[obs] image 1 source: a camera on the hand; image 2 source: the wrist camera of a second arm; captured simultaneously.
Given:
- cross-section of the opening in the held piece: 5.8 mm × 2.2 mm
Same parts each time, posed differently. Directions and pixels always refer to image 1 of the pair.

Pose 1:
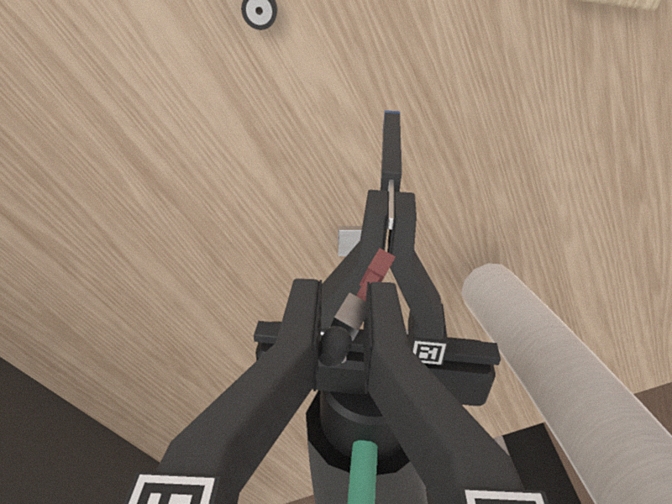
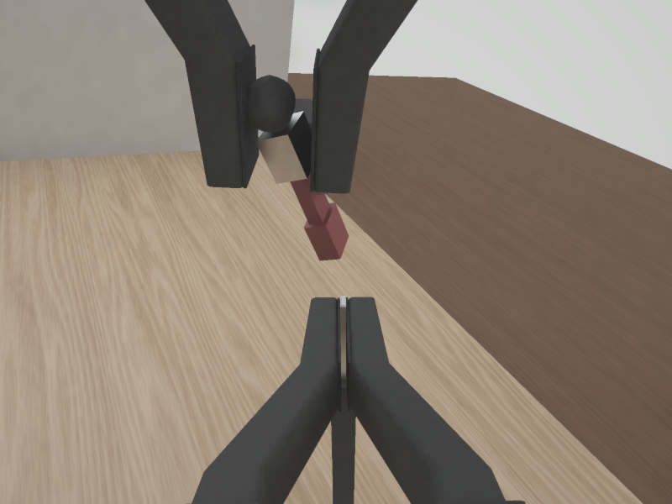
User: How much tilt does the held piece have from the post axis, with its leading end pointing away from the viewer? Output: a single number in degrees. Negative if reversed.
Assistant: -3

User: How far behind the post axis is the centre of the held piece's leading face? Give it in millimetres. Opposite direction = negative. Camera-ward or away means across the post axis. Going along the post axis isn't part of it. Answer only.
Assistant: +2.5

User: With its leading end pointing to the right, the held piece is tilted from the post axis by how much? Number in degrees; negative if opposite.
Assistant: +19

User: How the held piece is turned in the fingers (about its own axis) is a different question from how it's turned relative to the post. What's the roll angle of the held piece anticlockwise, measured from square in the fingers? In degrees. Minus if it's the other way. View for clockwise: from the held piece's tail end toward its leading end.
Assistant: -15

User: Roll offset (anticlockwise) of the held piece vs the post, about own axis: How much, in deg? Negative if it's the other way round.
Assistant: -16

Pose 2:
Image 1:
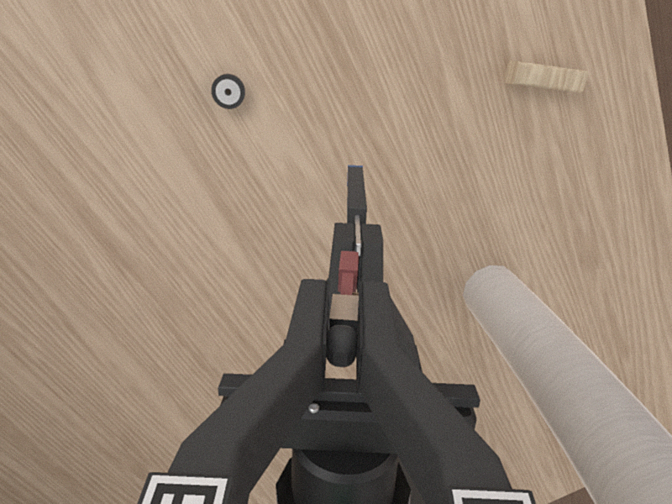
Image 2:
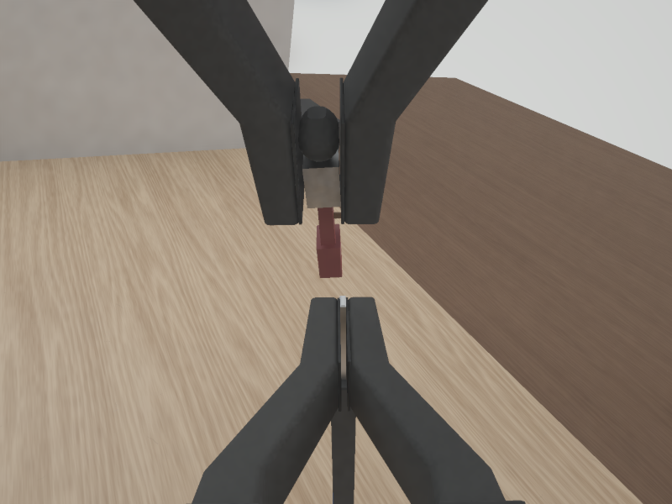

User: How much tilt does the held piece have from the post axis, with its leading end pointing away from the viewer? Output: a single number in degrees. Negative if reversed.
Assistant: -10

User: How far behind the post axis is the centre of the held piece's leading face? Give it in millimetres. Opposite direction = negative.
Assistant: -1.0

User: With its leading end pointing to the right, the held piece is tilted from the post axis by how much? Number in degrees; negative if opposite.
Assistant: +3

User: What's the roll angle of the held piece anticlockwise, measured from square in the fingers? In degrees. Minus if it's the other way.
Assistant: 0

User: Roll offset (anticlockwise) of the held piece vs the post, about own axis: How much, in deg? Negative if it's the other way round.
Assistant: 0

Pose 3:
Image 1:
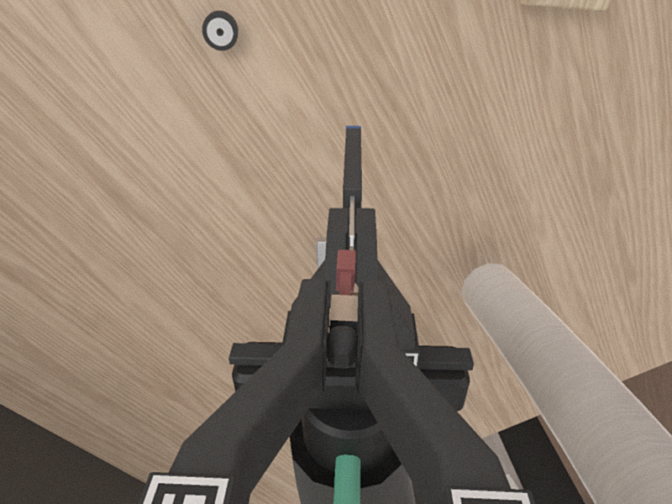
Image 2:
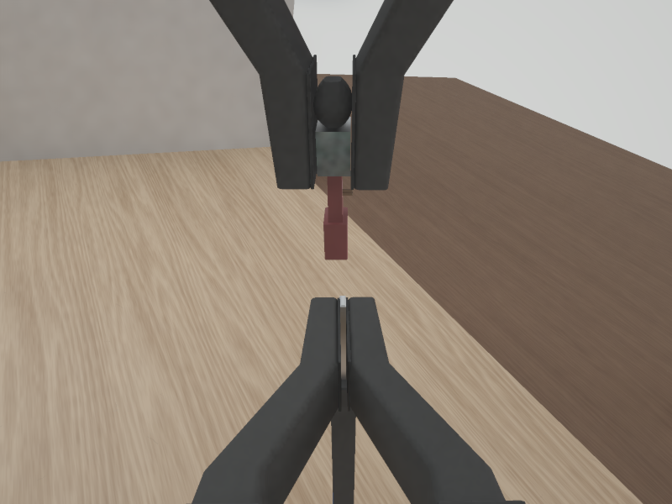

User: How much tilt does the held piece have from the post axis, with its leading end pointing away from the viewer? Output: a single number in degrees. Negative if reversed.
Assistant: 0

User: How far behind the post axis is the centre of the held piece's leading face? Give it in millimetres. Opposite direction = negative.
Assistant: -2.8

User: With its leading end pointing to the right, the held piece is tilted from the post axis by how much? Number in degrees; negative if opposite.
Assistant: +1

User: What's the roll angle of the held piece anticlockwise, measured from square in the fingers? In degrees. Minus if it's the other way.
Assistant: 0

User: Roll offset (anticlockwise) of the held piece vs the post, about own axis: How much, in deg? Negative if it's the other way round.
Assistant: -2
